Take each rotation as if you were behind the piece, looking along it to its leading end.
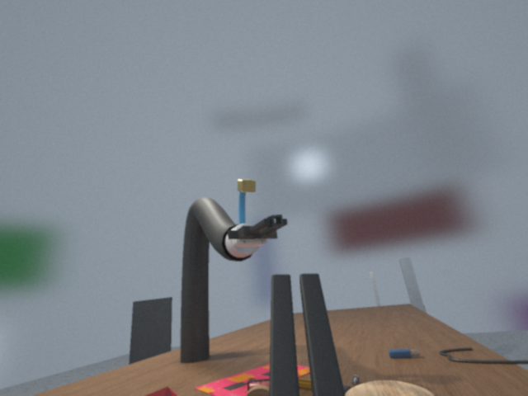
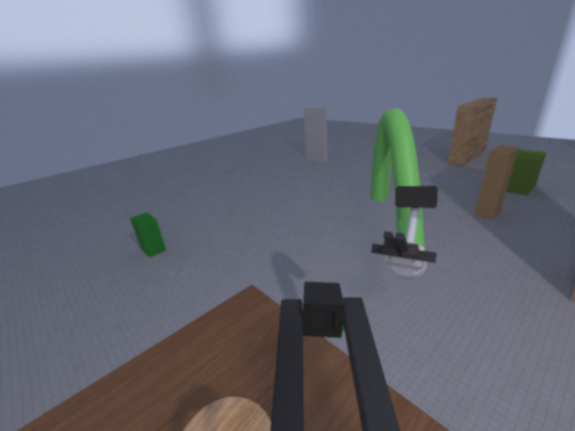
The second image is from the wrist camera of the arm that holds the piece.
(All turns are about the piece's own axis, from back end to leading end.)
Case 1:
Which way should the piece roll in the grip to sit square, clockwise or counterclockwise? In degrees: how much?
5 degrees counterclockwise
